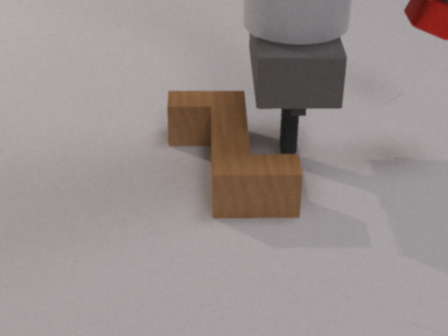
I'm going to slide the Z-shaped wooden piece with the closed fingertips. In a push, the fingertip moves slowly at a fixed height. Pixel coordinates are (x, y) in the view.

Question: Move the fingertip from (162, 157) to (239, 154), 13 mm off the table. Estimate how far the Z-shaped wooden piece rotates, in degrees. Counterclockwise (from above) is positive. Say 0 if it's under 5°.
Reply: 0
